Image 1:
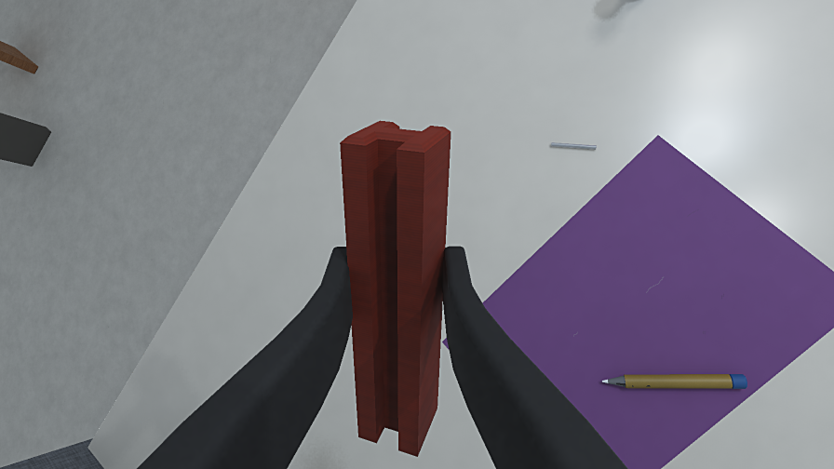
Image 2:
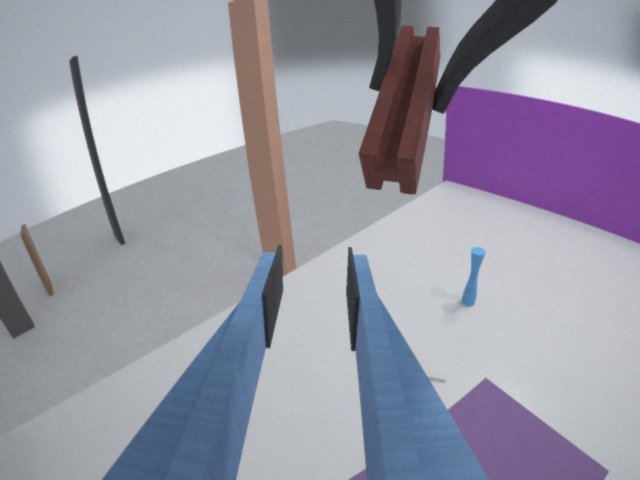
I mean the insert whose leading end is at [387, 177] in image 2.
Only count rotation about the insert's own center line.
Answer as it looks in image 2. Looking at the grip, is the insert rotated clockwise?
No
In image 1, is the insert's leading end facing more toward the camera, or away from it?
Away
